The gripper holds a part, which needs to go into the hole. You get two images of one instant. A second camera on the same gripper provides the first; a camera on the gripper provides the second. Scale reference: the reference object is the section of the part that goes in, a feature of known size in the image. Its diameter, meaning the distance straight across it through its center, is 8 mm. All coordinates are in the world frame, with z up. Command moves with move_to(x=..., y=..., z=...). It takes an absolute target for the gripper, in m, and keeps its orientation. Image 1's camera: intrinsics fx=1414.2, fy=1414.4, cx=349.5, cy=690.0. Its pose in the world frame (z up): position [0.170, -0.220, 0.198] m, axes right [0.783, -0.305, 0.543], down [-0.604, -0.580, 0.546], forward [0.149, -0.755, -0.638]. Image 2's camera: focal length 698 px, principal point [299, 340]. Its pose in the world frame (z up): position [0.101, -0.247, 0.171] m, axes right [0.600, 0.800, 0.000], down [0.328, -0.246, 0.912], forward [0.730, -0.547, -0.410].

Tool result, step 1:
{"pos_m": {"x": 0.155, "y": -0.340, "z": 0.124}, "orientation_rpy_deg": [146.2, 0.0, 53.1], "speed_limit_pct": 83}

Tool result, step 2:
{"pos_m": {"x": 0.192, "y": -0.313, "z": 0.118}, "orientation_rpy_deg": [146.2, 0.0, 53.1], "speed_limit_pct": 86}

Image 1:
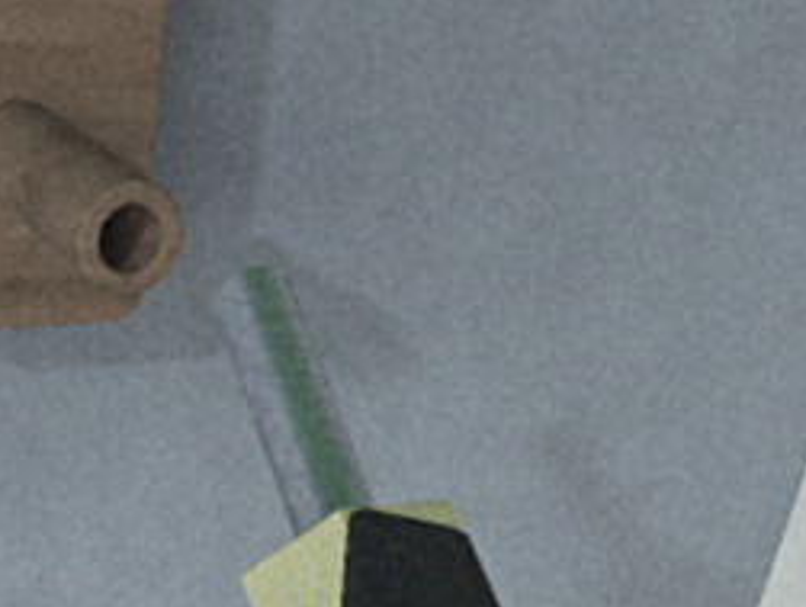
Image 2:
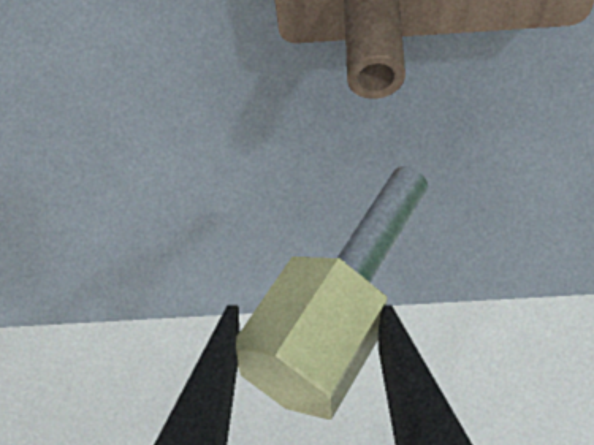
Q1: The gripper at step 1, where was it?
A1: {"x": 0.155, "y": -0.340, "z": 0.124}
